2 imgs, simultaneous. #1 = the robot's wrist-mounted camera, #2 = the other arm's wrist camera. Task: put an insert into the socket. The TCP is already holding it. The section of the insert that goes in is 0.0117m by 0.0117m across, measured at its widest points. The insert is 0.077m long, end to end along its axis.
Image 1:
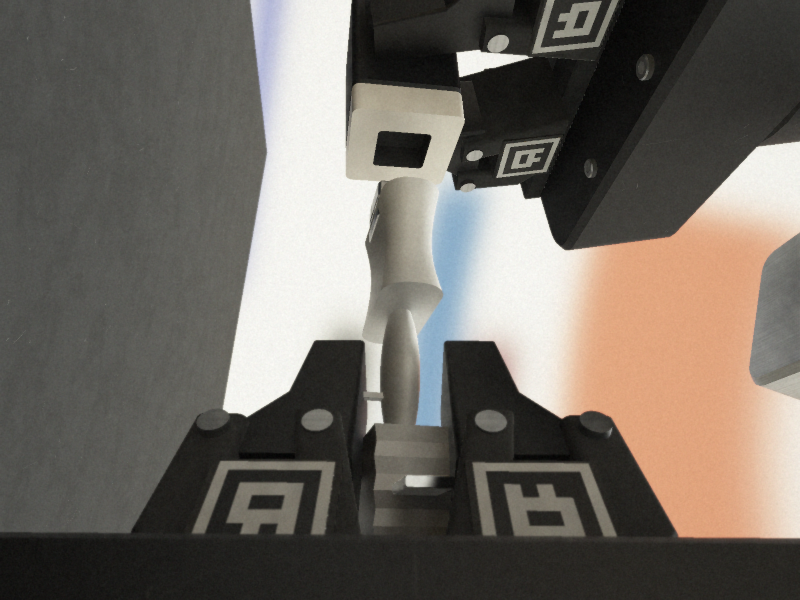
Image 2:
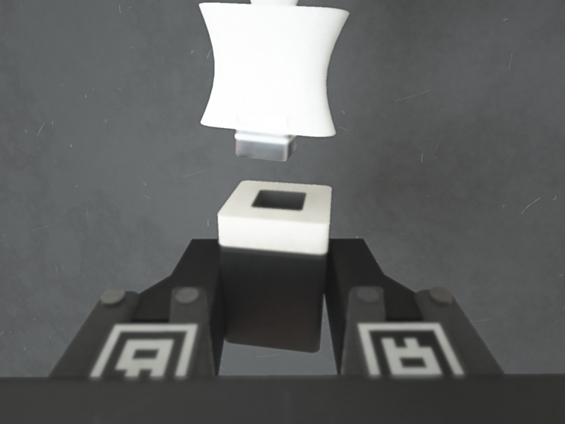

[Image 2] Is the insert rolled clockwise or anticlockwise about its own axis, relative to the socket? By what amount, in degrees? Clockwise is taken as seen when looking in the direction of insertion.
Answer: 4 deg clockwise

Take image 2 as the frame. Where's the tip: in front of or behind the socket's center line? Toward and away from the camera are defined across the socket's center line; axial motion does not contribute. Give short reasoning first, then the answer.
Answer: Image 2: tip at [266, 153], socket at [279, 199]
Image 1: tip at [399, 198], socket at [401, 150]
Let g be the gap along the axis, d the offset away from image 2's camera, and s the offset to the right in image 2
s ≈ -3.3 mm
In image 2 it looks 10.5 mm out along the axis: 0.93 g + 0.37 d + 0.01 s = 10.5
In image 1 it looks -1.1 mm across the axis (right is positive): -1.0 d + 0.04 s = -1.1
Solving: g = 10.9 mm, d = 1.0 mm
So: Behind

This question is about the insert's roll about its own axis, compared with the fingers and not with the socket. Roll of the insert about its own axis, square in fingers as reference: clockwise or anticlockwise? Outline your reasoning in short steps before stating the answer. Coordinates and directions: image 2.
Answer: Across its tip, its midline runs from [243, 151] to [290, 156]
Square in the fingers, that would run from [242, 152] to [290, 154]
So it's rolled about 13° clockwise
So: Clockwise

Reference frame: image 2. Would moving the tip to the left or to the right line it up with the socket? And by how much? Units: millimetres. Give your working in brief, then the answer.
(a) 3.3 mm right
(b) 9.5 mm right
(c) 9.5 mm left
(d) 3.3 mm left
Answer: Tip at [266, 153], socket at [279, 199]
Gap along the axis ≈ 11.0 mm
Pushed straight in, it lands at [266, 197]
Its miss has a component of 13.6 px to the left
Scale that way ≈ 4.16 px/mm
Offset = 13.6 / 4.16 = 3.3 mm
So: a

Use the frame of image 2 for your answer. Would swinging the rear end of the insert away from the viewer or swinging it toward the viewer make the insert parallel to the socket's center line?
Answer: Toward

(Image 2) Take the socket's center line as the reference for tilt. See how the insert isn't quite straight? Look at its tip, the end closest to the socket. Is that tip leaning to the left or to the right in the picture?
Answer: Left

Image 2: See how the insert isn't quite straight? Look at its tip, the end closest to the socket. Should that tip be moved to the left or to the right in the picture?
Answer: Right
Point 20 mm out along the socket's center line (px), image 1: [405, 225]
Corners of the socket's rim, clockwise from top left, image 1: [378, 130], [432, 134], [422, 168], [372, 165]
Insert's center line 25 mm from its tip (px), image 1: [399, 297]
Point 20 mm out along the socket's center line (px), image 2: [281, 114]
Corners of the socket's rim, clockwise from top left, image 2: [260, 189], [306, 192], [302, 211], [249, 207]
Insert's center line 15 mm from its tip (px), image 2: [269, 85]
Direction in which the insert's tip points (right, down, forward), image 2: [-0.06, 0.93, 0.36]
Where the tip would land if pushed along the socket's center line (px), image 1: [397, 159]

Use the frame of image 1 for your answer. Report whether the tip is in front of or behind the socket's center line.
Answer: Behind

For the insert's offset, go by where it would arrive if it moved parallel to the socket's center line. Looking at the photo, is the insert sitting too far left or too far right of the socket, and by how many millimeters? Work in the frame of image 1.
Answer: Too far left, 1.1 mm

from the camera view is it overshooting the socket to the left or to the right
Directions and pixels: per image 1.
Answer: to the left
